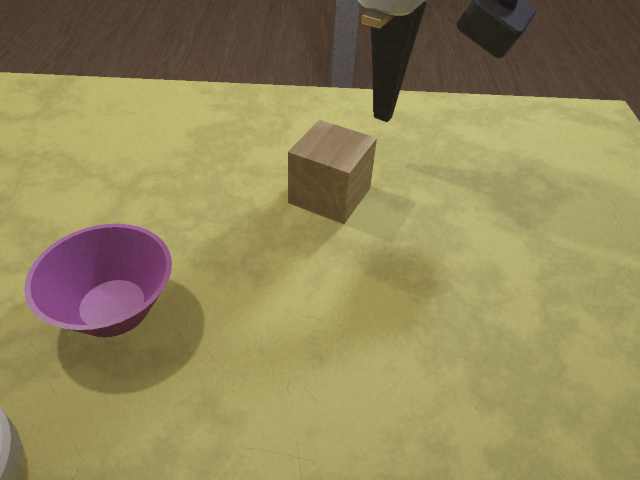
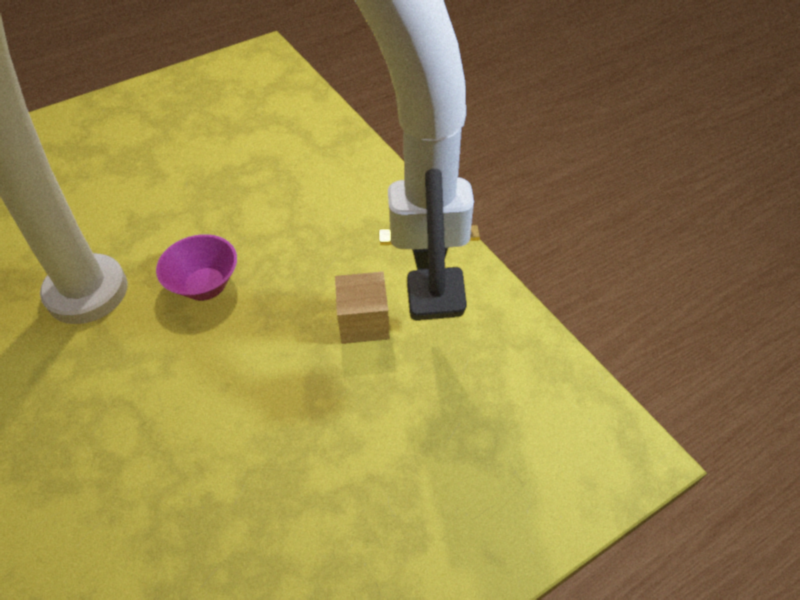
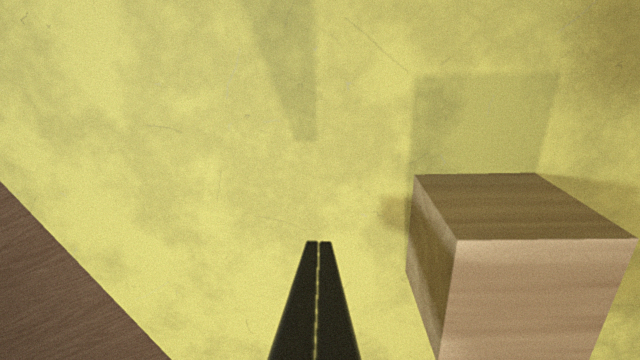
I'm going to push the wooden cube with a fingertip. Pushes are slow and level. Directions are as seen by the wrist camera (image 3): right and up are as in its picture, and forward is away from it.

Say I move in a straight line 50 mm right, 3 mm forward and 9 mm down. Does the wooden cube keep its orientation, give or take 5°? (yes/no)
yes
